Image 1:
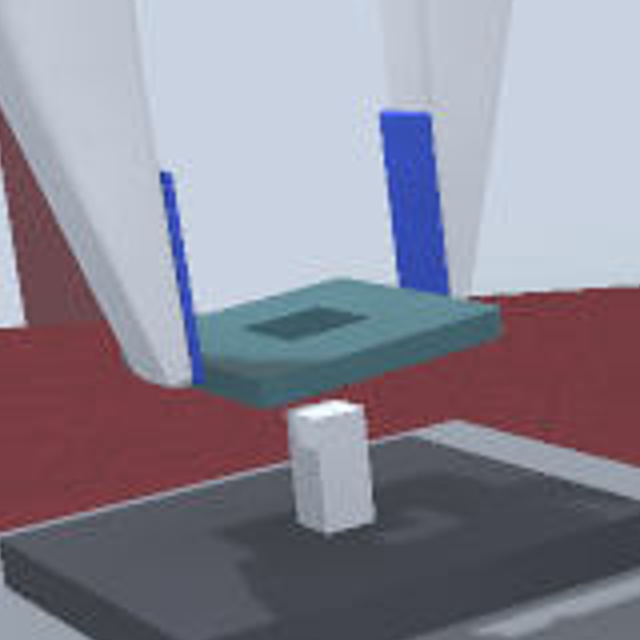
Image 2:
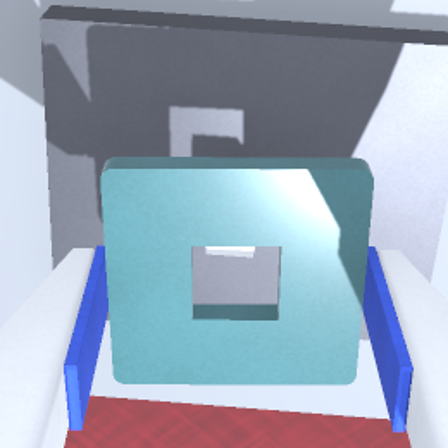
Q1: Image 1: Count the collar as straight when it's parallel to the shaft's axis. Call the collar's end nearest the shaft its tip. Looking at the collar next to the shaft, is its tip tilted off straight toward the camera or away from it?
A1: Its tip is tilted off away from the camera.
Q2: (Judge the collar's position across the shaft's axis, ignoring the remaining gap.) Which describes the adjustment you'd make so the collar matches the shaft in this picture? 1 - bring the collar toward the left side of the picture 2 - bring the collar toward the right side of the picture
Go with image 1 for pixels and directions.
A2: 2
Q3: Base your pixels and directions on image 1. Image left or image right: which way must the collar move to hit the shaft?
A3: Image right
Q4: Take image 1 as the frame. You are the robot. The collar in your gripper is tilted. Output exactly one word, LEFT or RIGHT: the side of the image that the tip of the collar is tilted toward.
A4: RIGHT
